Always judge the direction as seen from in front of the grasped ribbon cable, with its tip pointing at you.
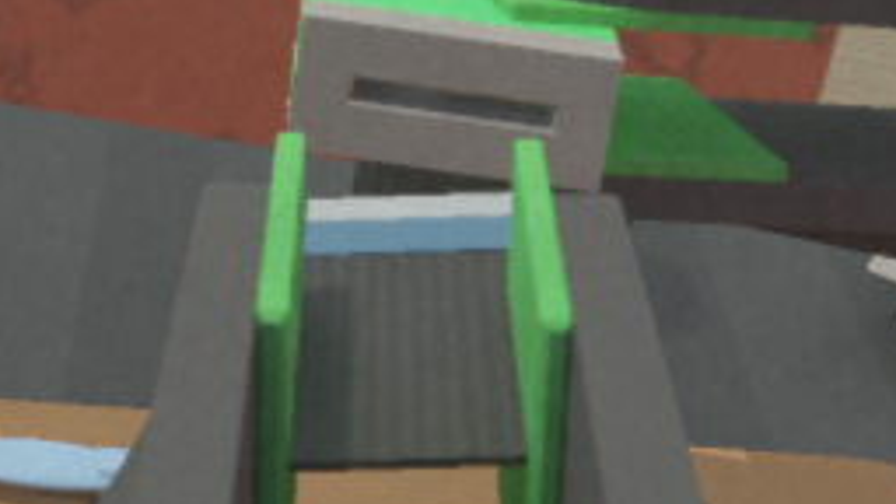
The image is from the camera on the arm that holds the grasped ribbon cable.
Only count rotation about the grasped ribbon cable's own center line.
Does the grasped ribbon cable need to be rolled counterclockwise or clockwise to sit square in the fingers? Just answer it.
counterclockwise
